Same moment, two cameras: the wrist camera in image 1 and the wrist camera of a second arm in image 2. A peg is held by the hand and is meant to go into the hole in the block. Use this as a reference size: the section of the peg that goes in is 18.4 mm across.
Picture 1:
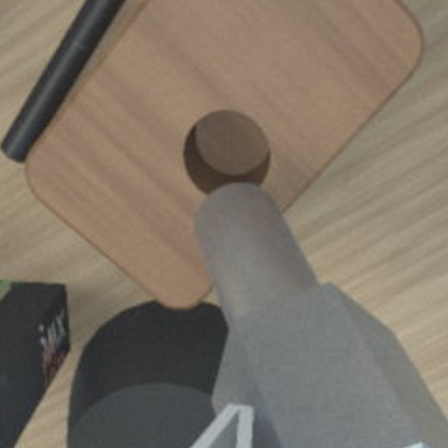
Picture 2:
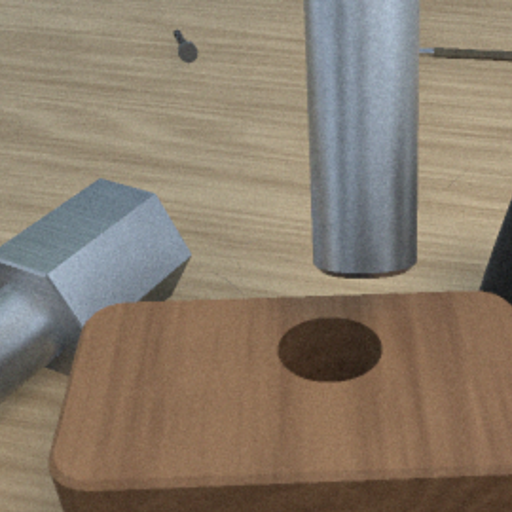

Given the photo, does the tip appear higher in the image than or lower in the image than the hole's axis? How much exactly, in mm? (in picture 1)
11.3 mm lower
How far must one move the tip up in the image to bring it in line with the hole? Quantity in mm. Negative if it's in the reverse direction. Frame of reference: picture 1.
11.3
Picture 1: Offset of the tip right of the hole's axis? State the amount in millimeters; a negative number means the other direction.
2.1
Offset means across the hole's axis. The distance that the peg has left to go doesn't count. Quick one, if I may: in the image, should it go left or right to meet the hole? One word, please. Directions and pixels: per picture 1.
left
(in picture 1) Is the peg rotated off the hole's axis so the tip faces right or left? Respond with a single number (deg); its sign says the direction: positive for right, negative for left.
-15
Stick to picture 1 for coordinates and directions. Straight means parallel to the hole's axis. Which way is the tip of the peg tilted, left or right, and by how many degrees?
Left, 15 degrees
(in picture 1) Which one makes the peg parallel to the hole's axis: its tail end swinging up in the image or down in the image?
up
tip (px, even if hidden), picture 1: [235, 221]
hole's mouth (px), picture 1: [226, 156]
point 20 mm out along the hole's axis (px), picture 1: [221, 175]
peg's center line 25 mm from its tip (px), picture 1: [264, 284]
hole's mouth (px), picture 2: [330, 348]
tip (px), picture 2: [365, 268]
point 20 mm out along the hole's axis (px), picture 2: [328, 250]
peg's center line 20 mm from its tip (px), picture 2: [363, 150]
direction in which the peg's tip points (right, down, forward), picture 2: [0.03, 0.91, 0.42]
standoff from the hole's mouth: 10.4 mm
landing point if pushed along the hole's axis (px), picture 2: [364, 316]
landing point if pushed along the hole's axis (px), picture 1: [237, 209]
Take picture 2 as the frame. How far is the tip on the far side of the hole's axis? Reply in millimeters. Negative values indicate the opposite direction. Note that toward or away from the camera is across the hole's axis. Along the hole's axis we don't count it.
9.6
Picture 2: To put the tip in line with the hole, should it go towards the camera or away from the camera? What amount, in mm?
9.6 mm towards
